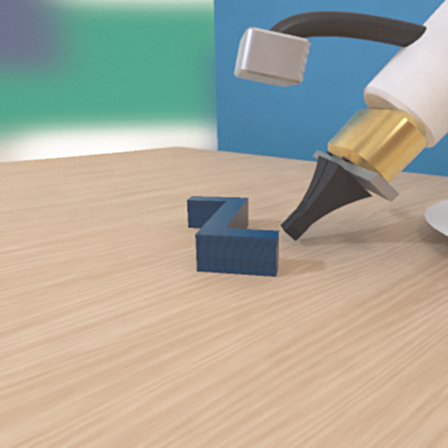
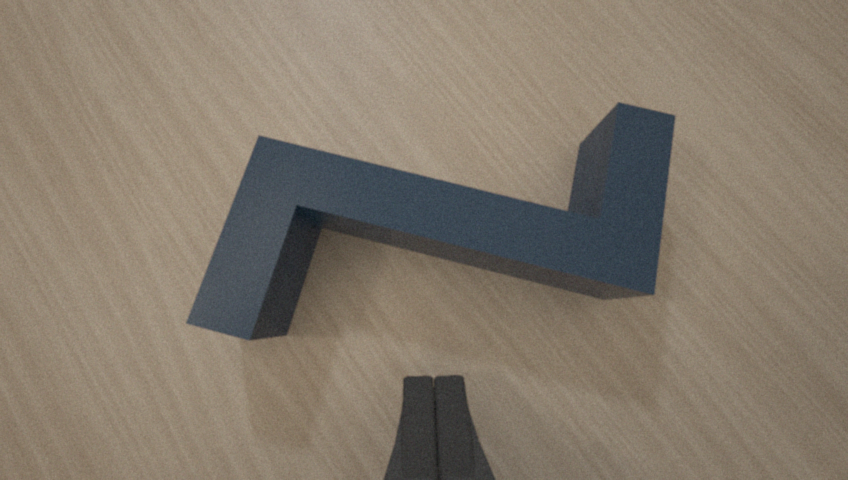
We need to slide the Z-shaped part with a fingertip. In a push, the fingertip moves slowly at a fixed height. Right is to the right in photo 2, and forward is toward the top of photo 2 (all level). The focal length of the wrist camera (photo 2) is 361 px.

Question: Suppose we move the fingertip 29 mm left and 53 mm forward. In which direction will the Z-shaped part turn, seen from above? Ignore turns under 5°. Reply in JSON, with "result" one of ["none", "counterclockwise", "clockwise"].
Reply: {"result": "clockwise"}

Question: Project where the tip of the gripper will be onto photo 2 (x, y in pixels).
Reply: [330, 190]
